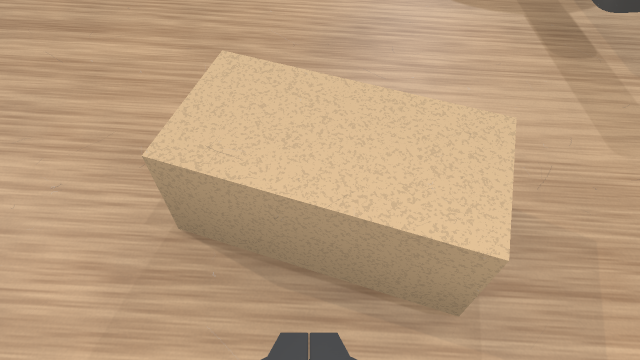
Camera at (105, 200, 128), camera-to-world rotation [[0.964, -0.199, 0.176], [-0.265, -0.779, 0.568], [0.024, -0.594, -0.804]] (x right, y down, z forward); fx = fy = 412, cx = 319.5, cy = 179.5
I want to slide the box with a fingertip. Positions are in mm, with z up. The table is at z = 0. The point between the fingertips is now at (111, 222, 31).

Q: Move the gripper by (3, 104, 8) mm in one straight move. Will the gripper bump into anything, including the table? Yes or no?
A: Yes

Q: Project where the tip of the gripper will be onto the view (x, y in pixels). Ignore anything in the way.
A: (242, 48)

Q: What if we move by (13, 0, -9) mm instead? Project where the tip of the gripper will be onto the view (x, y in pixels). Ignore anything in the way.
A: (359, 354)

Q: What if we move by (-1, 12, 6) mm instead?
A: (291, 300)
